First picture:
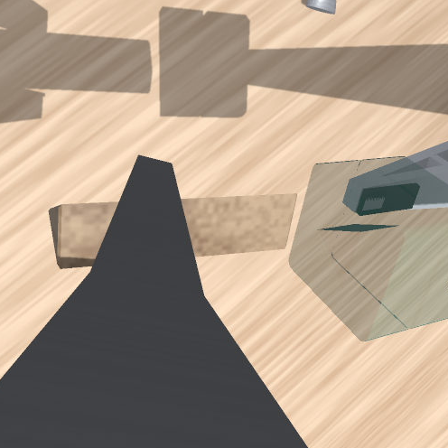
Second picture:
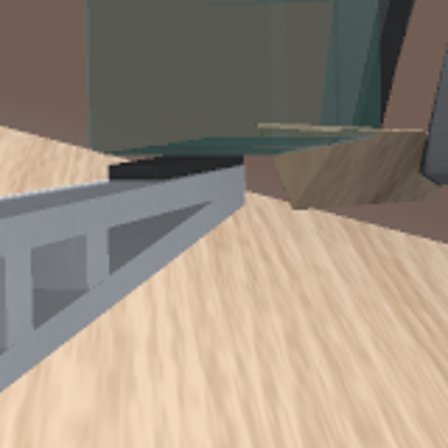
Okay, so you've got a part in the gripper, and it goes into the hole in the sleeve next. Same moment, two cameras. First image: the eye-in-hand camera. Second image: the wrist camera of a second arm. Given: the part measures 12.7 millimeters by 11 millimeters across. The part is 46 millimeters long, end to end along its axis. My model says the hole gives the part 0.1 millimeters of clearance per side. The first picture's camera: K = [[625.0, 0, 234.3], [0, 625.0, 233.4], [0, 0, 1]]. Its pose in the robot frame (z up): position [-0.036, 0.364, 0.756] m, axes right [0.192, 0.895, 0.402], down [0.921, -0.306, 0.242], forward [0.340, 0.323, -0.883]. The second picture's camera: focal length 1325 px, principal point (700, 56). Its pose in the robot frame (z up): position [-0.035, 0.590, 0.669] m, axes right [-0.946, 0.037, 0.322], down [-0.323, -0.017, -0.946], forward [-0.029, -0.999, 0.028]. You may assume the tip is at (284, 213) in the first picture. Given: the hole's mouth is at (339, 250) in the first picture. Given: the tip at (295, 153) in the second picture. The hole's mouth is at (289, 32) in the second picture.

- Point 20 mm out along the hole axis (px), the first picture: (249, 266)
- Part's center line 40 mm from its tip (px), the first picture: (90, 225)
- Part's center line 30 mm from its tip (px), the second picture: (396, 154)
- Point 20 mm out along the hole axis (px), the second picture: (361, 31)
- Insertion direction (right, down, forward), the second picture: [-0.21, 0.03, -0.98]
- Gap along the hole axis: 2.2 mm
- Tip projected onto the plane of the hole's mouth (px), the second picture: (286, 155)
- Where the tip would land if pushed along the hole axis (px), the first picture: (293, 212)

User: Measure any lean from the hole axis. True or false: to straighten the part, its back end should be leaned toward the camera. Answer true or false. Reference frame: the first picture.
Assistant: true

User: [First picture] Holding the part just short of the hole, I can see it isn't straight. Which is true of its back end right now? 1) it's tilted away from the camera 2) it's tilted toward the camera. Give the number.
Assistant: 1

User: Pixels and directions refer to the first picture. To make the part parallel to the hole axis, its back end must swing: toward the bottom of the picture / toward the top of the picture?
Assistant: Down

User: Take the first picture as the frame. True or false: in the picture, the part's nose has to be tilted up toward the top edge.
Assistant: True

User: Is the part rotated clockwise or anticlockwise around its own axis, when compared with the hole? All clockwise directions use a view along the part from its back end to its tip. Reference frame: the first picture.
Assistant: Anticlockwise

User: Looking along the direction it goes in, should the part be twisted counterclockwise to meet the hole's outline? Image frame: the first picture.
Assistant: No.

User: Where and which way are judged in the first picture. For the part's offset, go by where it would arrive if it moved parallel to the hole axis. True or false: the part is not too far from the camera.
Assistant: False

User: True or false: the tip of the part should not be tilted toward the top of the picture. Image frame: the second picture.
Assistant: True

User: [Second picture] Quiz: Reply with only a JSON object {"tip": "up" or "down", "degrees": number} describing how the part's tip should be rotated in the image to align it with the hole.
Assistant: {"tip": "down", "degrees": 6}

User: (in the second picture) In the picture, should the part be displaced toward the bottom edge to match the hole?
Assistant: No
